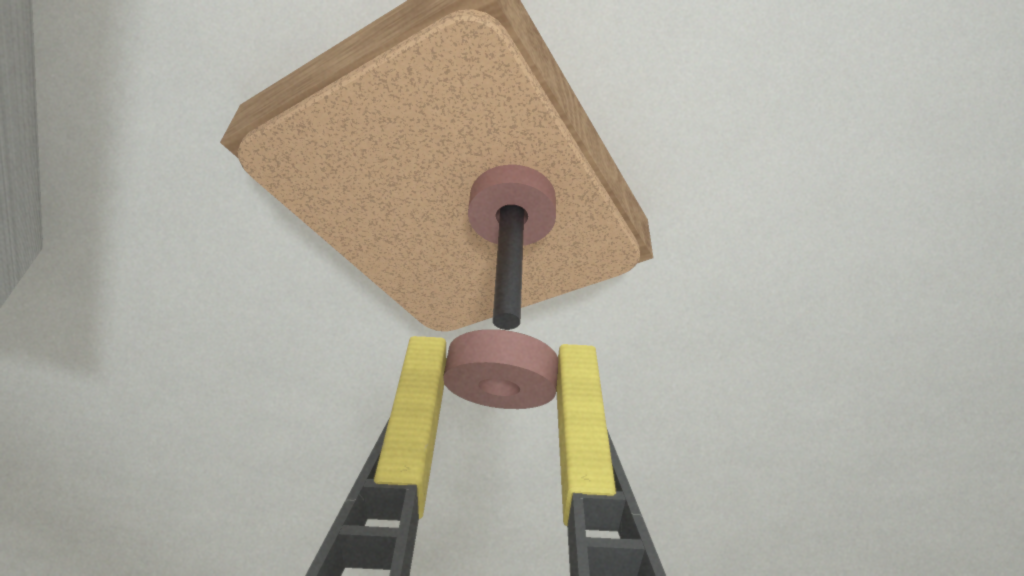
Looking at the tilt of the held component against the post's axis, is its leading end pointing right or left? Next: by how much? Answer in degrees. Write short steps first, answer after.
Leading end at (503, 355)
10 mm back along its center line: (497, 397)
If it were straight, that would be at (501, 394)
The difference has a component of 3.5 px left
At about 4.66 px/mm, that's 3.5 / 4.66 = 0.8 mm
Its tail end leans asin(0.8 / 10) = 5° that way, so its leading end points right
So: right, 5 degrees
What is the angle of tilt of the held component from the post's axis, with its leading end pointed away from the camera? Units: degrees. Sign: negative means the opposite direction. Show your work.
Leading end at (503, 355)
10 mm back along its center line: (497, 397)
If it were straight, that would be at (501, 394)
The difference has a component of 2.9 px away from the camera
At about 2.32 px/mm, that's 2.9 / 2.32 = 1.2 mm
Its tail end leans asin(1.2 / 10) = 7° that way, so its leading end points toward the camera
So: -7
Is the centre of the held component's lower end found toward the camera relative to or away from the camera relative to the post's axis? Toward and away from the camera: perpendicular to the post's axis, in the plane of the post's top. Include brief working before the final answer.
Leading end at (503, 355), post at (506, 321)
Gap along the axis ≈ 12.9 mm
Pushed straight on, it lands at (506, 309)
Its miss has a component of 11.9 px toward the camera
Scale that way ≈ 2.49 px/mm
Offset = 11.9 / 2.49 = 4.8 mm
So: toward
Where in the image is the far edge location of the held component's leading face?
(503, 378)
